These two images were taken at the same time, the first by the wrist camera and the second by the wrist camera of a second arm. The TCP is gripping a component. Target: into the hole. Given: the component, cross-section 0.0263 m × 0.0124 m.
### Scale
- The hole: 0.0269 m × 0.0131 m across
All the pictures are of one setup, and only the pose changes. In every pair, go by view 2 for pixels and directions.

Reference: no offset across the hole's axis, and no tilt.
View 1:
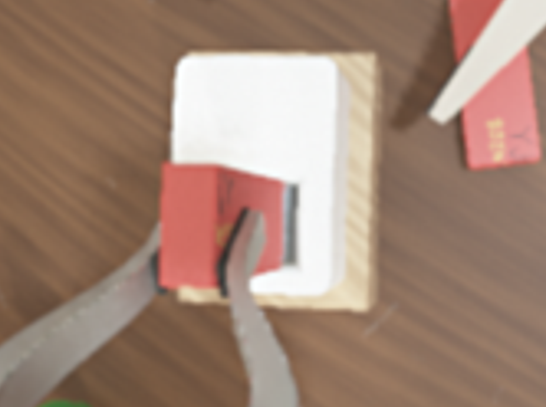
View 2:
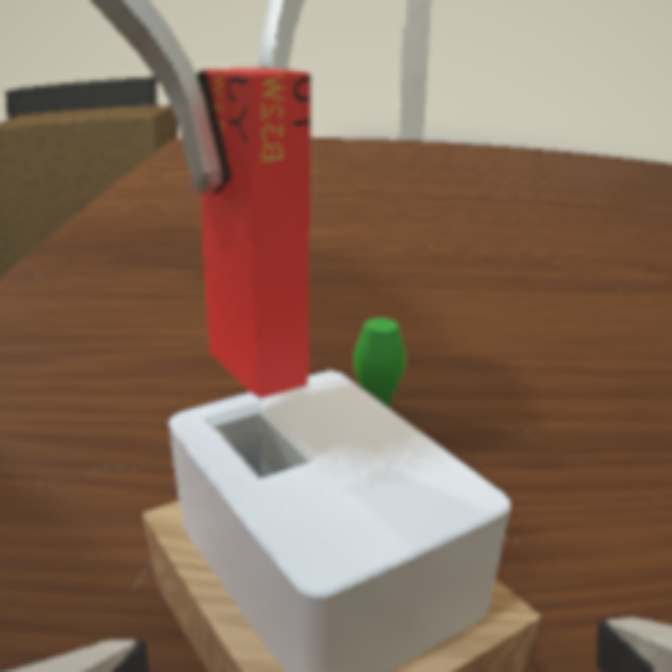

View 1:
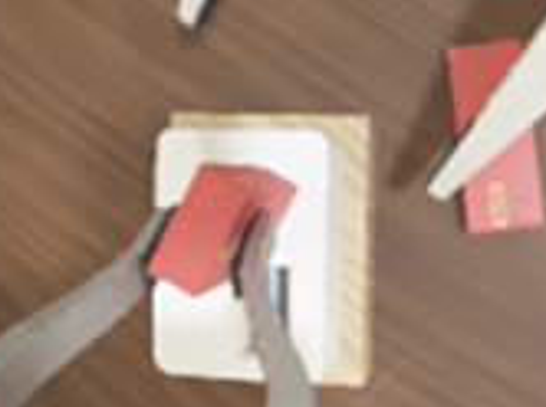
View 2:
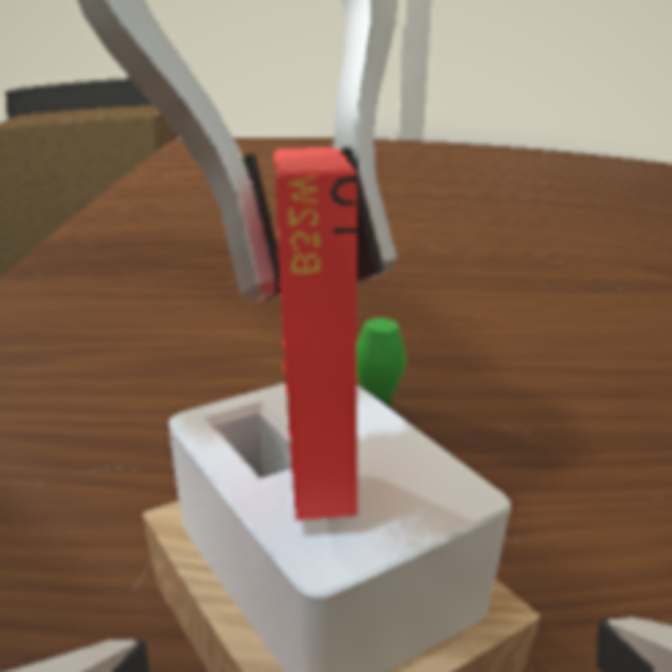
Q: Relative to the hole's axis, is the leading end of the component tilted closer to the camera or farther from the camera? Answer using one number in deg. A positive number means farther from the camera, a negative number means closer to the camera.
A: -1

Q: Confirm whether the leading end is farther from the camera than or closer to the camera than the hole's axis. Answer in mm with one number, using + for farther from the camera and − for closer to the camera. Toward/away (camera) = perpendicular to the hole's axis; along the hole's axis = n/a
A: -24.1

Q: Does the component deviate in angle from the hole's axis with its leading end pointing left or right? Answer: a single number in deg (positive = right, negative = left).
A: 2

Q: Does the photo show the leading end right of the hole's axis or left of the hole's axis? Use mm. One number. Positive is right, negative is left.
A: 13.7

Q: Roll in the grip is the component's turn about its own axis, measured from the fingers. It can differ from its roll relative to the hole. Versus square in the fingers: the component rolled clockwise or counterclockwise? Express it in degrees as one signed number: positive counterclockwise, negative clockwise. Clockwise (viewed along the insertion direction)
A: -27

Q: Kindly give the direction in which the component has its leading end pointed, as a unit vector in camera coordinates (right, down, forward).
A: [0.00, 0.89, 0.46]

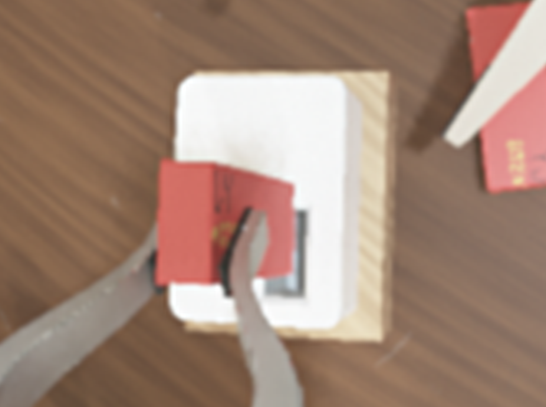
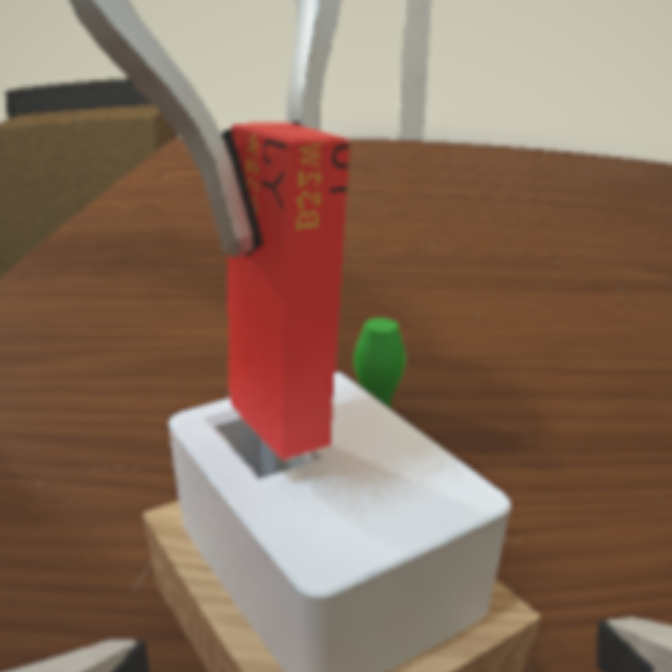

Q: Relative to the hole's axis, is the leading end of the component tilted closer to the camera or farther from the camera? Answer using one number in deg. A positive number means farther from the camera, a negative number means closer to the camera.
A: 0

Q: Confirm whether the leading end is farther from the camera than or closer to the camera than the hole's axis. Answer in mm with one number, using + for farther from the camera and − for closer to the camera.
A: -6.2

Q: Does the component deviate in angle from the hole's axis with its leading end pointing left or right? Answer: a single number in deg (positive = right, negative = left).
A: -2

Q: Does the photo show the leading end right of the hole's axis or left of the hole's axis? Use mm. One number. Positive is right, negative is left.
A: 4.5

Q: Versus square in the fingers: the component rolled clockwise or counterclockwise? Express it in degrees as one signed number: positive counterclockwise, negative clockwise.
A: 0

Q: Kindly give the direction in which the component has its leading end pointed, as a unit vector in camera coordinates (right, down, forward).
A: [-0.07, 0.88, 0.46]

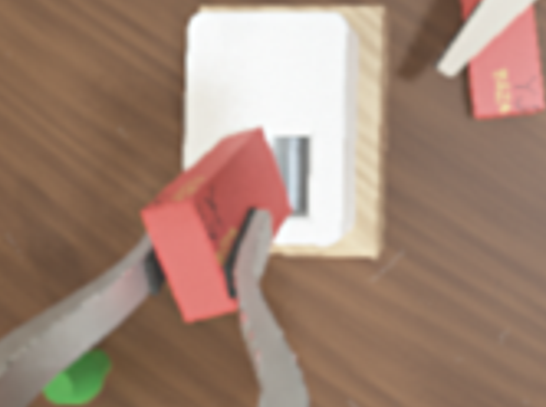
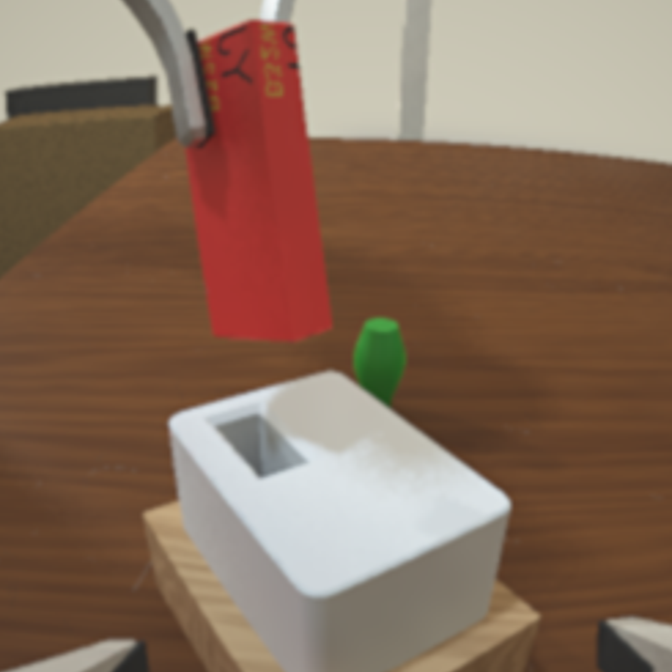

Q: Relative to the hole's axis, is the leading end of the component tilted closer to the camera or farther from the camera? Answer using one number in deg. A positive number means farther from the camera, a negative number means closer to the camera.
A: -13

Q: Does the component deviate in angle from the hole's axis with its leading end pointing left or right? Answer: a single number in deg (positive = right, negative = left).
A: 7

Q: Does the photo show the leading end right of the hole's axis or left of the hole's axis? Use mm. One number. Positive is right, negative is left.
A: 3.6

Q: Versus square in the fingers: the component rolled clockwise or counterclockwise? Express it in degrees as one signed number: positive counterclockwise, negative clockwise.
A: 17

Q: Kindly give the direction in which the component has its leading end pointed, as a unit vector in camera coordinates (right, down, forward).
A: [0.12, 0.95, 0.28]

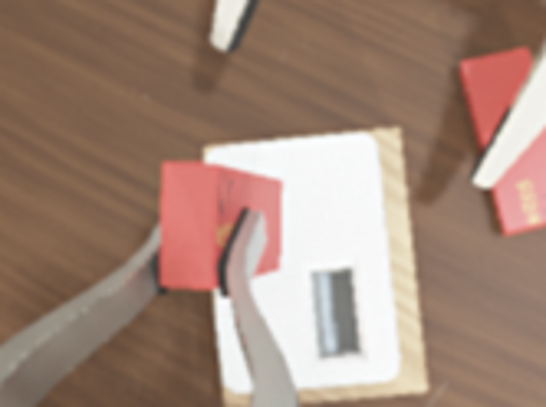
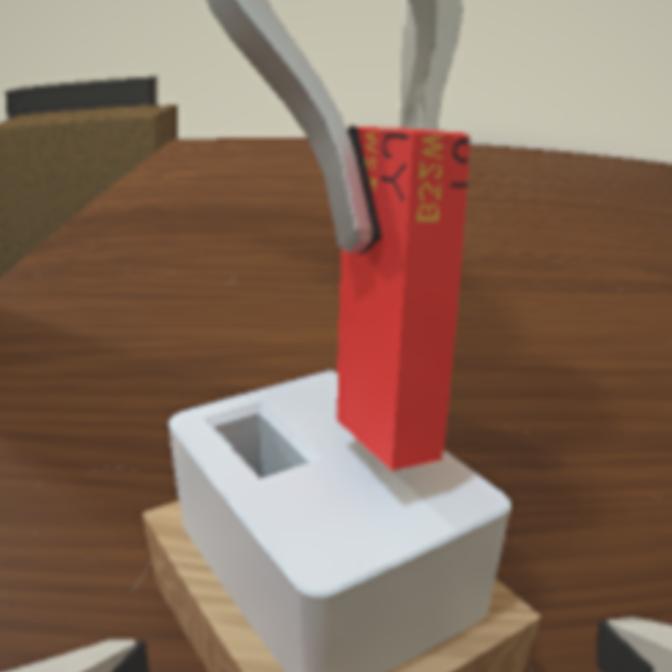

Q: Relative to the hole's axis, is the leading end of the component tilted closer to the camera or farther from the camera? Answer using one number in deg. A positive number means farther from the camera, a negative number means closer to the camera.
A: -7

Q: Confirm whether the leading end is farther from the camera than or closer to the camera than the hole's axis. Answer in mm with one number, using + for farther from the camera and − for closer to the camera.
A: -14.0

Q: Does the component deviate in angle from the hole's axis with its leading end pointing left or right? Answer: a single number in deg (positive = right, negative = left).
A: -1

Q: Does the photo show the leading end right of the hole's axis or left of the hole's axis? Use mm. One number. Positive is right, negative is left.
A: 29.4

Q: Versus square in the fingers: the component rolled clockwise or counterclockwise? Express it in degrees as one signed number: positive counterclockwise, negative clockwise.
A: 0

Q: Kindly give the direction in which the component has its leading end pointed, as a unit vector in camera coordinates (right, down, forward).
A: [-0.05, 0.93, 0.36]
